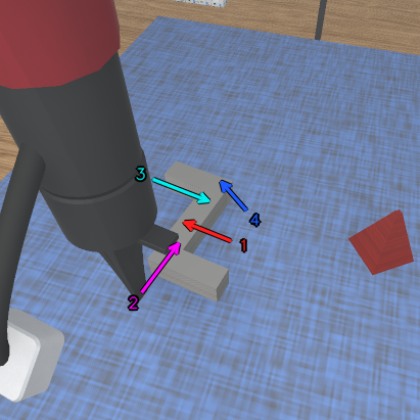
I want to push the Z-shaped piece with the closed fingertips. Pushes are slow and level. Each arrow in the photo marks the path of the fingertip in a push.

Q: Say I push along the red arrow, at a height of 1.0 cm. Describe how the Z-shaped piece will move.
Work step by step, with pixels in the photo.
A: The push goes from [229, 240] to [185, 222].
In the photo, it goes mostly left.
The center of mass is at [194, 224].
The push's line passes through the center of mass.
Pushing left, through the center of mass, slides it with almost no turn.
Answer: It slides along with almost no turn.
